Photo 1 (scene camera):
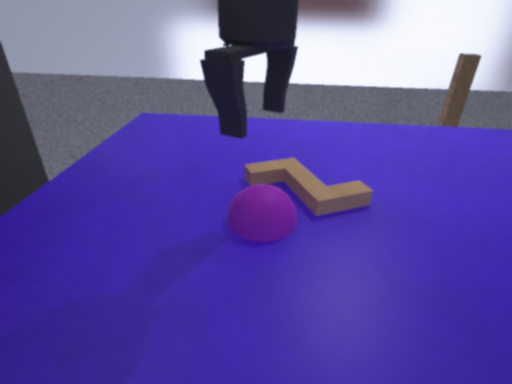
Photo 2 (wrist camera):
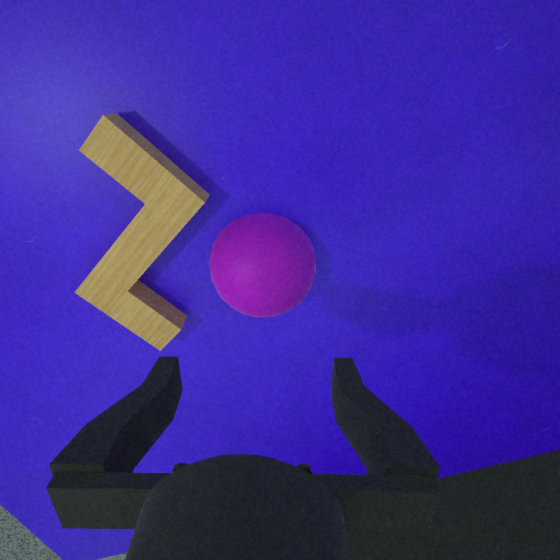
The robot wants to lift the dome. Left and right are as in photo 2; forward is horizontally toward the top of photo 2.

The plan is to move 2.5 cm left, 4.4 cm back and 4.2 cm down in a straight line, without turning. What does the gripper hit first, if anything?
Nothing
